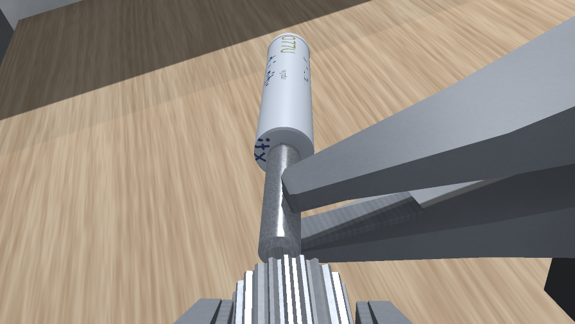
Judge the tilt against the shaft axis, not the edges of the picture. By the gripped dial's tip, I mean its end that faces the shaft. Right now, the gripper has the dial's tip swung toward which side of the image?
Left
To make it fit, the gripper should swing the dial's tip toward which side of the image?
Right
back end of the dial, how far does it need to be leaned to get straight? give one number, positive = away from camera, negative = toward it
+5°
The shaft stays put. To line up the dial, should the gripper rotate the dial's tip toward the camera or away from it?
Rotate the tip 5° toward the camera.
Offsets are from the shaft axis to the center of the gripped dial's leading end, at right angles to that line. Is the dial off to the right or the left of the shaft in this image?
The right
